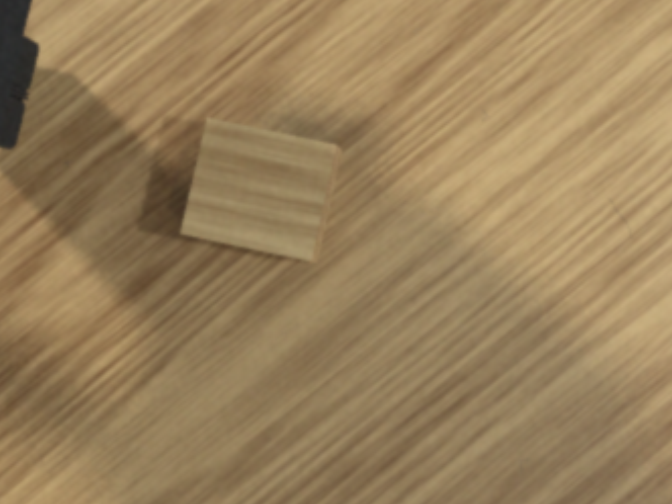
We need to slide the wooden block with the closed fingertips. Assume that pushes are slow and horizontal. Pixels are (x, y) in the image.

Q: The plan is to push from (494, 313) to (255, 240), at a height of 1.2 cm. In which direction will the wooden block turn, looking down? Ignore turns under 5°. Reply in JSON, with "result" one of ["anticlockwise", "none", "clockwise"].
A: {"result": "clockwise"}
